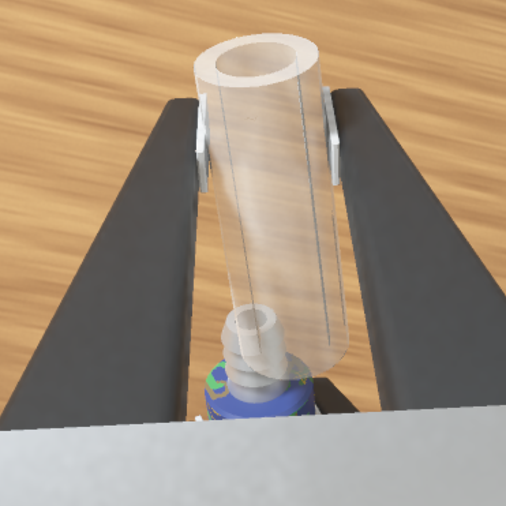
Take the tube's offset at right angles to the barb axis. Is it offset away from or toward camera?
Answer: Toward
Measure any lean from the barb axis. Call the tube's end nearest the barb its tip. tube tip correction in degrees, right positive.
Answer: -2
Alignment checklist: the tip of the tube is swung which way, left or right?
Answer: right
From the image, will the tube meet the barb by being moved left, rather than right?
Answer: Yes
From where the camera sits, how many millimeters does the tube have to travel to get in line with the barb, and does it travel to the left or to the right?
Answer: 6.0 mm, to the left
